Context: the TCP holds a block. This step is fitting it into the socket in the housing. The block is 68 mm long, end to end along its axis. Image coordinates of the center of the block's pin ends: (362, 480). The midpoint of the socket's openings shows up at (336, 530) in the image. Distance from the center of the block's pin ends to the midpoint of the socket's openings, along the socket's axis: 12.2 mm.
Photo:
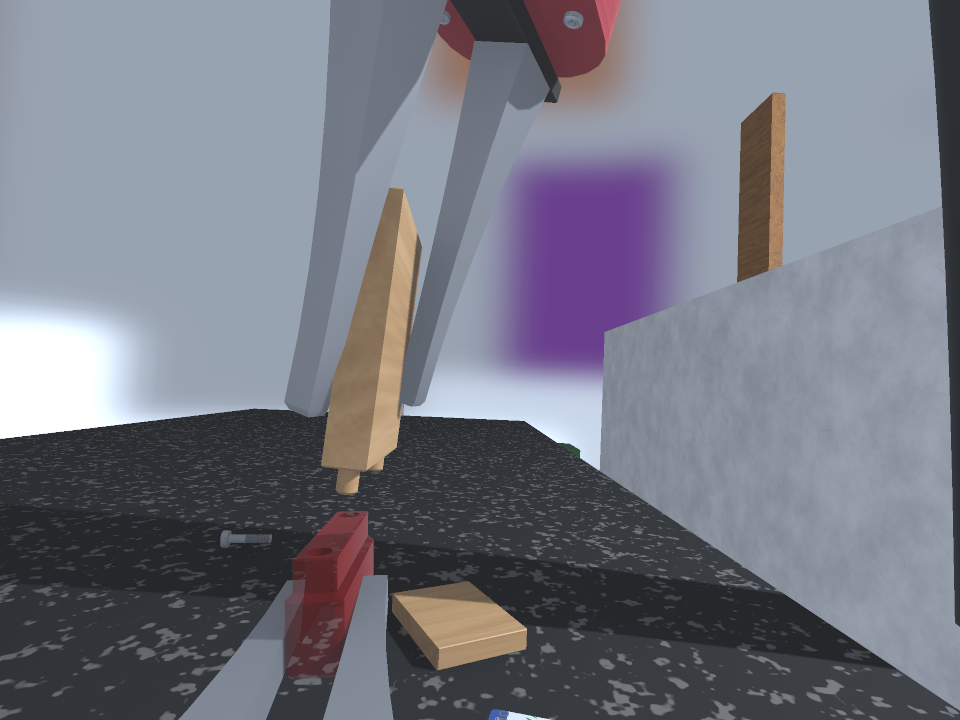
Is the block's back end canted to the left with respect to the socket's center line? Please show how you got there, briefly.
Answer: Tip at (362, 480)
50 mm back along its center line: (388, 285)
If it were straight, that would be at (360, 284)
The difference has a component of 27.2 px to the right
At about 3.95 px/mm, that's 27.2 / 3.95 = 6.9 mm
Its back end leans asin(6.9 / 50) = 8° that way, so its tip points to the left
Final answer: no

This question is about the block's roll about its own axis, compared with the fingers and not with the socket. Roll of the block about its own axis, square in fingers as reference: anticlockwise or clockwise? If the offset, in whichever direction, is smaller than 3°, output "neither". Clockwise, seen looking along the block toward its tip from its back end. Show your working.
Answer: Across its tip, its midline runs from (353, 479) to (371, 481)
Square in the fingers, that would run from (354, 478) to (369, 481)
So it's rolled about 23° anticlockwise
Final answer: anticlockwise

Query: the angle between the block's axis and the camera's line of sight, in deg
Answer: 79°

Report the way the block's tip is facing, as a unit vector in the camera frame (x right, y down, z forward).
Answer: [-0.12, 0.99, -0.07]

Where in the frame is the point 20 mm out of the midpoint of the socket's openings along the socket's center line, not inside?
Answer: (336, 449)

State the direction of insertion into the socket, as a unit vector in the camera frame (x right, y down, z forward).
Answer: [0.02, 1.00, -0.06]
